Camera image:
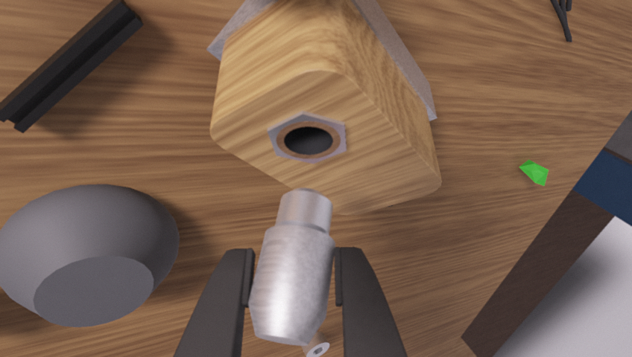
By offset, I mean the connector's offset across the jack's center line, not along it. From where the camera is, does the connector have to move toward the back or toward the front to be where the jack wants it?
back

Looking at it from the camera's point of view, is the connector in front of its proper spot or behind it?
front

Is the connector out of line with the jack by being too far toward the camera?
Yes

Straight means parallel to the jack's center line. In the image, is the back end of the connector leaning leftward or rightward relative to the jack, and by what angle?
Leftward, 9.4°

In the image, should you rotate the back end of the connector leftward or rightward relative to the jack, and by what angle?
Rightward, 9.4°
